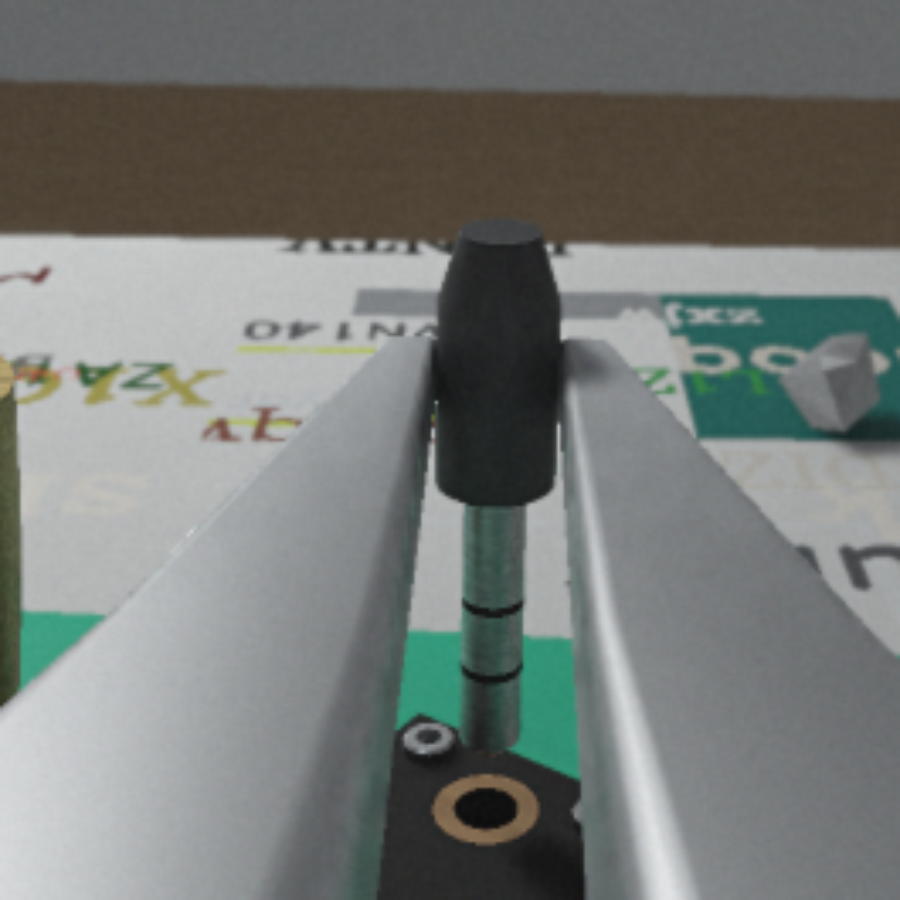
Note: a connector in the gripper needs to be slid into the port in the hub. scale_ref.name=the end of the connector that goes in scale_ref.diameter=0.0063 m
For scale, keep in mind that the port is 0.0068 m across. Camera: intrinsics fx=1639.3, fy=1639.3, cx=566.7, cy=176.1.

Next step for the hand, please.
It's lined up and straight, so guide it straight in.
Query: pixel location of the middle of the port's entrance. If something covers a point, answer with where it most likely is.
(486, 808)
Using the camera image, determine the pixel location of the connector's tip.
(489, 742)
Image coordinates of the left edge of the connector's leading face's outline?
(468, 742)
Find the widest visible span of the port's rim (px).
65
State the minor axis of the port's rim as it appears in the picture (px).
42
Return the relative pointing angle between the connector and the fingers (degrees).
88.4
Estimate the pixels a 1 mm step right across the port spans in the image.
9.5
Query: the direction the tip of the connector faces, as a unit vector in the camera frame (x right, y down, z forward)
[-0.03, 0.96, 0.28]
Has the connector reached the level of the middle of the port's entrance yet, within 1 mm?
no
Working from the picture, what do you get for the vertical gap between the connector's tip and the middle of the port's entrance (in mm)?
8.1
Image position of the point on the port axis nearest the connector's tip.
(487, 742)
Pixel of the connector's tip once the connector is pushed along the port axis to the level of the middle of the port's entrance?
(488, 808)
